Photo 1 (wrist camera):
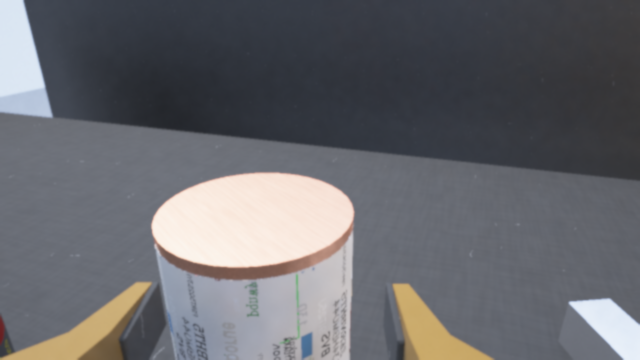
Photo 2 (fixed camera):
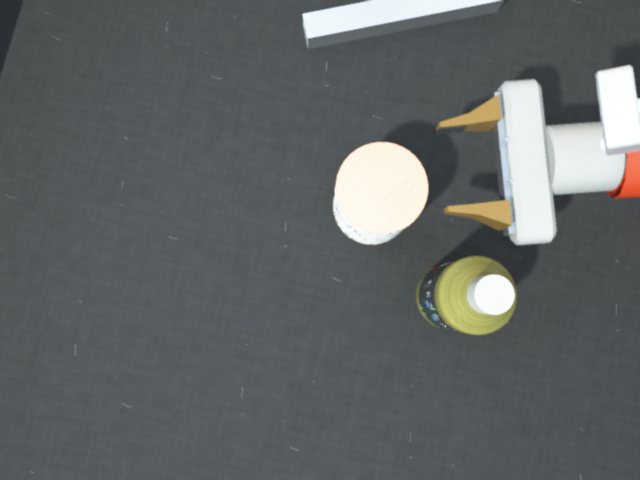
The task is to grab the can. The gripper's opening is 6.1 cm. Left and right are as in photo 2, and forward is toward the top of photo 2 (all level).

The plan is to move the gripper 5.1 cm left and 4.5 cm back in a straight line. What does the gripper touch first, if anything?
The bottle
